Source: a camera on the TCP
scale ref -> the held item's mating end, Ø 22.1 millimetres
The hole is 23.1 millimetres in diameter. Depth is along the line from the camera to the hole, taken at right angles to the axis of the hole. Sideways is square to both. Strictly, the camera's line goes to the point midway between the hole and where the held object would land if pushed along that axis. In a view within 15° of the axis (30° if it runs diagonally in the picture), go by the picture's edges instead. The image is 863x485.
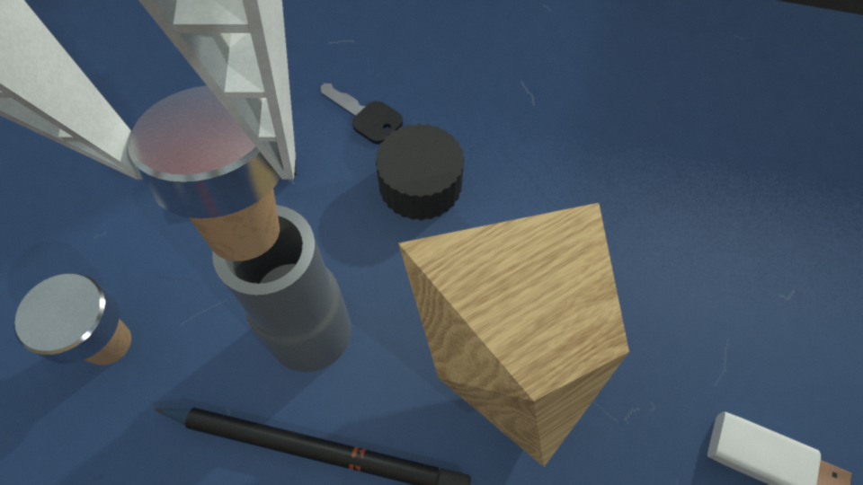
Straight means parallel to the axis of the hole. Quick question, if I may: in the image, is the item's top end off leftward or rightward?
It is off 5° rightward.
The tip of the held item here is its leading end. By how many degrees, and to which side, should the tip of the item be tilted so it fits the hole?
5° to the right
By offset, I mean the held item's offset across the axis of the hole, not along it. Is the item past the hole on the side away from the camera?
No
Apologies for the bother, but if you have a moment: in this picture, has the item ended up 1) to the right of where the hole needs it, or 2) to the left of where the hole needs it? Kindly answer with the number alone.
2
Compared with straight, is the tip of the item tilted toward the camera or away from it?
The tip is tilted 9° toward the camera.
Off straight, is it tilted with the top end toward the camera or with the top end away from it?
Top away
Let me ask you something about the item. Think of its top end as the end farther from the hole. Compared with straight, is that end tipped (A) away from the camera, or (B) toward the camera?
A
